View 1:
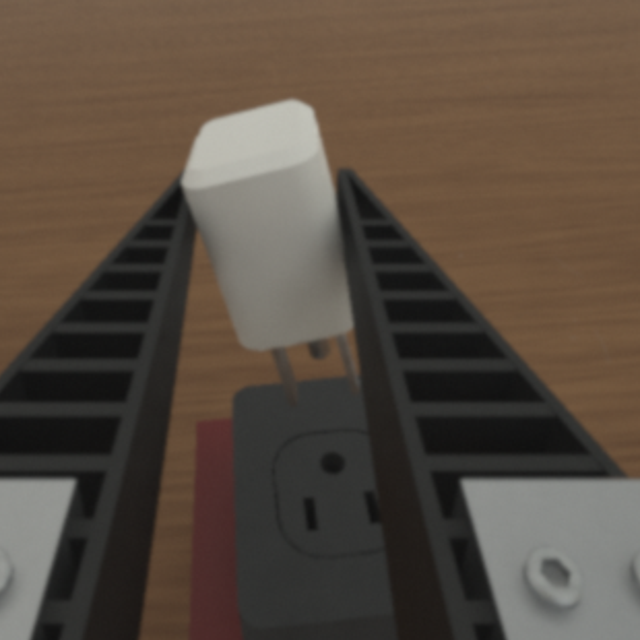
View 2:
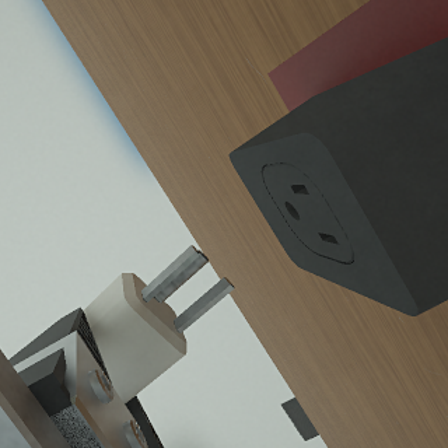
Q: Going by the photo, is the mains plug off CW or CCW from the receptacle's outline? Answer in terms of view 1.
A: It's off 4.8° CW.
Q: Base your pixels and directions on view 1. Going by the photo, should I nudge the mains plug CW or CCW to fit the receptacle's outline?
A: Nudge it 4.8° CCW.
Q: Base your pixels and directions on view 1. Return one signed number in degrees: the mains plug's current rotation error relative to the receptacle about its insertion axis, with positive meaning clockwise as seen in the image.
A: 4.8
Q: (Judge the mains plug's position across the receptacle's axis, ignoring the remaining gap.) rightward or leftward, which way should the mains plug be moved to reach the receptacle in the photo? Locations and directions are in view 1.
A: rightward
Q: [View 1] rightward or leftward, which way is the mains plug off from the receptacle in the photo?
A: leftward
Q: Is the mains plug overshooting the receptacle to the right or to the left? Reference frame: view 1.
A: left
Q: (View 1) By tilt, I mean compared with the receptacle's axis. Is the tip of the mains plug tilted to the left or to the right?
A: The tip is tilted to the right.
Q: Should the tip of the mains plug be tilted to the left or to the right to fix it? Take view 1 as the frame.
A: The tip should be tilted to the left.
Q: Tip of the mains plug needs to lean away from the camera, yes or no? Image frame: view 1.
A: Yes
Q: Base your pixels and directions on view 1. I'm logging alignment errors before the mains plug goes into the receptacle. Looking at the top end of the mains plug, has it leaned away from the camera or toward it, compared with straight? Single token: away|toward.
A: away
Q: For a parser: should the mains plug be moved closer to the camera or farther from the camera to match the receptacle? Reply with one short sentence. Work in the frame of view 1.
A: It should be moved closer to the camera.
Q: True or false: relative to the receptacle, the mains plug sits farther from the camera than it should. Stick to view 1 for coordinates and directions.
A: True
